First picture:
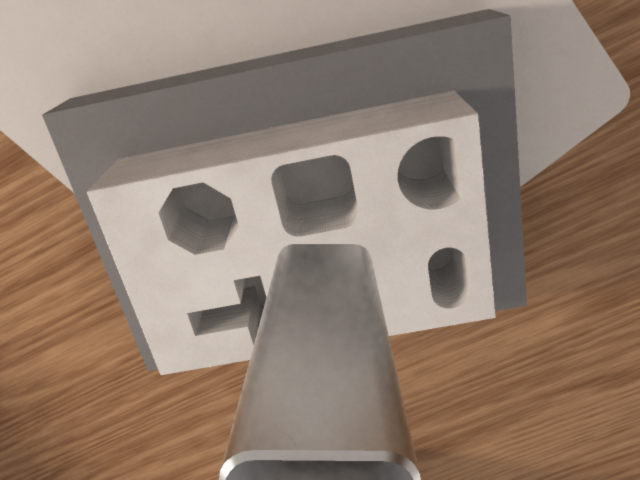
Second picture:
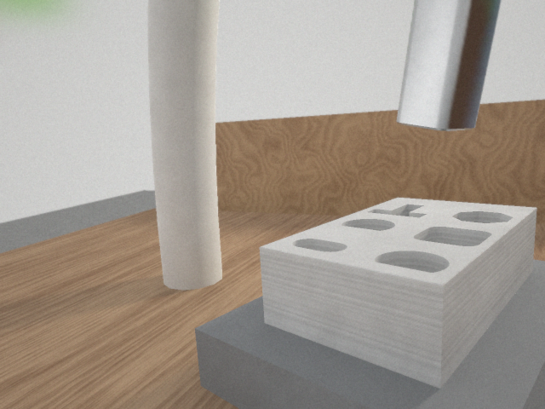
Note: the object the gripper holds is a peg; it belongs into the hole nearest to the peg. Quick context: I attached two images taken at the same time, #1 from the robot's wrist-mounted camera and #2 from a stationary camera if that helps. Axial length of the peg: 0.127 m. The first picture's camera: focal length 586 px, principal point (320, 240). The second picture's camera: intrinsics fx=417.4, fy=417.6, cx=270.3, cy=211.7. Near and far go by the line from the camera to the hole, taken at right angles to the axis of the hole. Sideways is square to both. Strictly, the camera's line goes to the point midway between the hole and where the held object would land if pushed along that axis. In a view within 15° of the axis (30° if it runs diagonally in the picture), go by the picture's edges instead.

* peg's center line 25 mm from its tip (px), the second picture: (442, 83)
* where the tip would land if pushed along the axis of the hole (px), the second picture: (432, 233)
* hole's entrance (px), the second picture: (452, 235)
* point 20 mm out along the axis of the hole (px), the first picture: (315, 213)
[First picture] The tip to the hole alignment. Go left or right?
left
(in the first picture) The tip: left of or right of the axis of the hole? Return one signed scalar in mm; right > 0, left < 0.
3.0
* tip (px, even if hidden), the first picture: (324, 287)
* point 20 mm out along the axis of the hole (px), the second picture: (453, 203)
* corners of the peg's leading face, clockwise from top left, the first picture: (280, 245), (368, 246), (366, 327), (281, 326)
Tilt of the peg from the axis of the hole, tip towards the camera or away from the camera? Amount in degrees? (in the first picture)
9° away
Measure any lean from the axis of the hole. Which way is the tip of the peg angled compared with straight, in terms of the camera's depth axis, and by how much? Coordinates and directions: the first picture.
Away from the camera, 9°
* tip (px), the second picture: (434, 126)
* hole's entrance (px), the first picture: (315, 197)
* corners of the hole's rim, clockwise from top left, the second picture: (408, 238), (433, 225), (495, 232), (475, 247)
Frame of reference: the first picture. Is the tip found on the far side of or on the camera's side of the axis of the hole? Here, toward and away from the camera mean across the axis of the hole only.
far side
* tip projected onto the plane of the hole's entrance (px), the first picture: (322, 218)
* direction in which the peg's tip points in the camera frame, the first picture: [0.01, -0.28, 0.96]
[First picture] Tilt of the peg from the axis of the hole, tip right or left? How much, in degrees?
1° right
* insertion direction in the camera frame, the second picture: [0.06, 0.98, 0.20]
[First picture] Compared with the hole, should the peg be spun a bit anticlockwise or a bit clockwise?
anticlockwise
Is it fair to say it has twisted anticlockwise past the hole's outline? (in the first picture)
No
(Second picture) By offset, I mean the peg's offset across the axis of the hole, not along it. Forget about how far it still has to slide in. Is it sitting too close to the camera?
No
